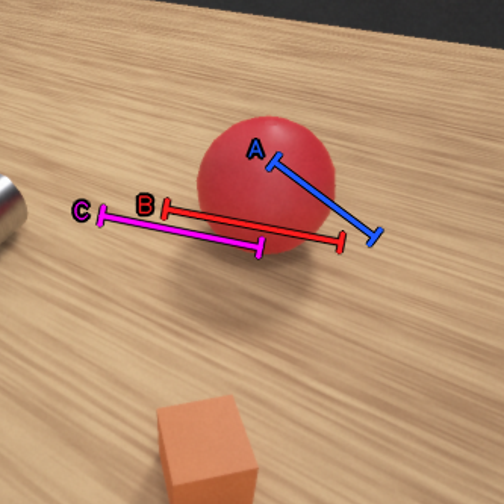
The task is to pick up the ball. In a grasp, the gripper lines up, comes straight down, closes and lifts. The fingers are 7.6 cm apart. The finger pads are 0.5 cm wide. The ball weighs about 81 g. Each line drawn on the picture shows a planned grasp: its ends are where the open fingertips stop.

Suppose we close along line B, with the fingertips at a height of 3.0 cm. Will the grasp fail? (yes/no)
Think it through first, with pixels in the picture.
Open fingertips: (165, 209) and (341, 242)
Way in: clear.
The fingers overlap it by 1.7 cm from their tips.
They meet a corner or a slope.
That's too steep for friction to hold.
Answer: yes
